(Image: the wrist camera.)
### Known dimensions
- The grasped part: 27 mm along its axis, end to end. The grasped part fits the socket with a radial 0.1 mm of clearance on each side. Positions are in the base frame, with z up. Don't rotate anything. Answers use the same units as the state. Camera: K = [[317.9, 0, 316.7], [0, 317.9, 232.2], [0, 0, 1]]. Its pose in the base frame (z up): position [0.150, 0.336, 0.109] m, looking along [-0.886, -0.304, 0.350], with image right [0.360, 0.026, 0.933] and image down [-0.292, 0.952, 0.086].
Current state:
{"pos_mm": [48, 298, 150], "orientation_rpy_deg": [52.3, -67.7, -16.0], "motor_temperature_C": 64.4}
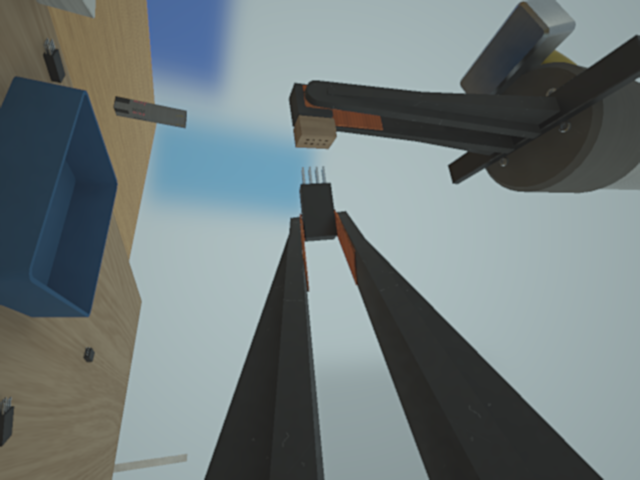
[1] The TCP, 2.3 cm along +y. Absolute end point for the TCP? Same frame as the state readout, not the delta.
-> [48, 321, 150]
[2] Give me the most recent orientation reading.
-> [52.3, -67.7, -16.0]
